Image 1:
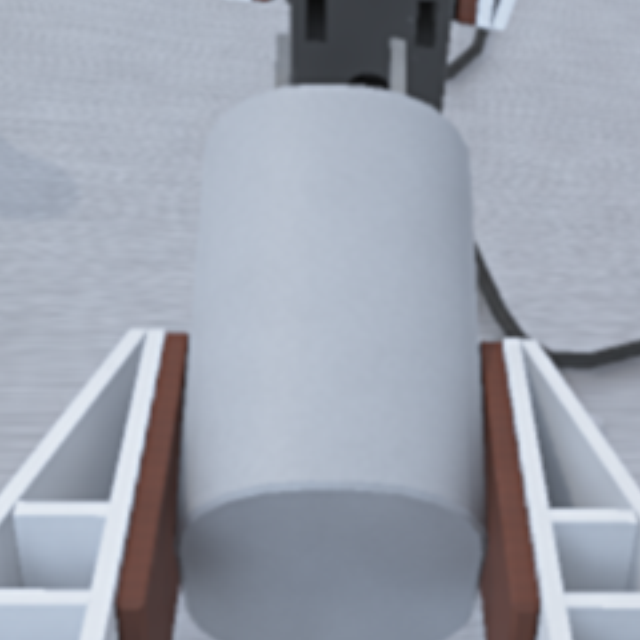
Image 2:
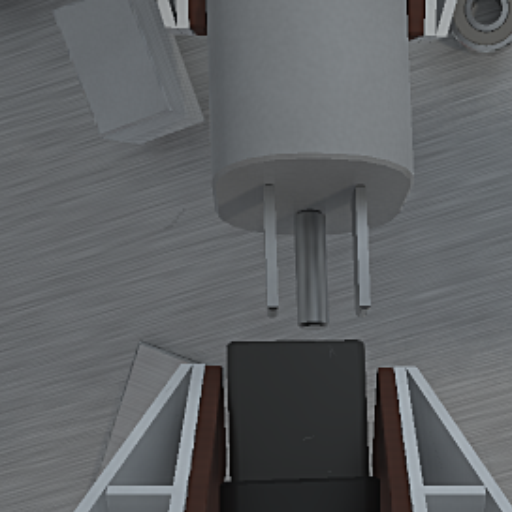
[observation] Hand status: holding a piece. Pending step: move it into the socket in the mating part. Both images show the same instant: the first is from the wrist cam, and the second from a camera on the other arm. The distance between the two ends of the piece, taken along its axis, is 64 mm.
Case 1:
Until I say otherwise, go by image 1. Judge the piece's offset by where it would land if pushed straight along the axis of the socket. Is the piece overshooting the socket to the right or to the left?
left
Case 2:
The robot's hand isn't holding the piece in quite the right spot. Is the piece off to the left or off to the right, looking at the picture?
It's off to the left.
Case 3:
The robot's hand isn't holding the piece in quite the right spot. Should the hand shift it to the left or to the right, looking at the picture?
It should shift it to the right.
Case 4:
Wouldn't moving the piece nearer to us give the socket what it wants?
Yes
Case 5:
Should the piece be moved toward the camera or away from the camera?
toward the camera
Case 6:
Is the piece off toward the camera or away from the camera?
away from the camera
